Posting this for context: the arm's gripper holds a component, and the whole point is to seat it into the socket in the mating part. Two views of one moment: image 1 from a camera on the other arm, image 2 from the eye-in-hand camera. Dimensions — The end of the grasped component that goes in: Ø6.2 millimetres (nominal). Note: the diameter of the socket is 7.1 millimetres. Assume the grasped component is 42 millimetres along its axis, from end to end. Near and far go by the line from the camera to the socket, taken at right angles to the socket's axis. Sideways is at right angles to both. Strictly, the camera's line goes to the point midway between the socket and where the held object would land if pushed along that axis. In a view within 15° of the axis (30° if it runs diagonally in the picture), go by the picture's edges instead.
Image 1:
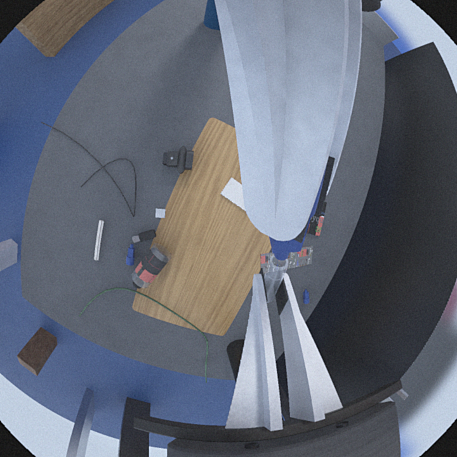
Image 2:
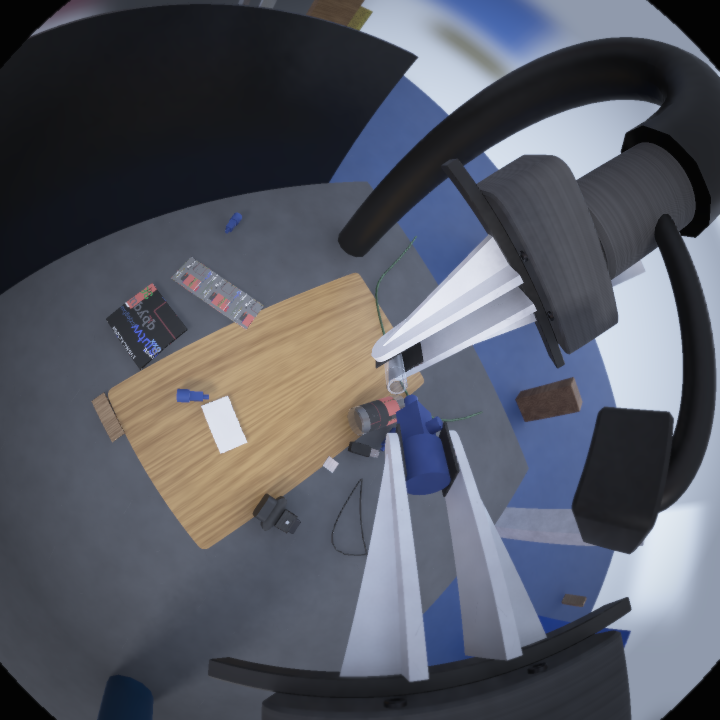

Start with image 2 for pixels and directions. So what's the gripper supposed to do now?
Swing the component's tail end 4 degrees toward the viewer, pivoting on its tip. Move the component 5.2 mm to the left. Then slide it straight in.
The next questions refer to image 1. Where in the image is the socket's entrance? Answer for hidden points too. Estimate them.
(279, 261)
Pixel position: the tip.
(281, 255)
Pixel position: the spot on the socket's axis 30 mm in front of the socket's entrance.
(294, 211)
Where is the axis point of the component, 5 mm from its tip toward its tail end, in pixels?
(282, 247)
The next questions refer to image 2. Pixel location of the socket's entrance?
(397, 386)
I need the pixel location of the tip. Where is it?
(410, 399)
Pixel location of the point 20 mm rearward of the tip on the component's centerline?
(417, 435)
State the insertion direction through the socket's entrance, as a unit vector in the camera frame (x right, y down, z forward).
[0.02, -0.58, 0.82]
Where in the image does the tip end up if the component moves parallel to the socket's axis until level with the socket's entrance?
(408, 384)
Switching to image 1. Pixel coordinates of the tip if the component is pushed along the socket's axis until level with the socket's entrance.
(276, 269)
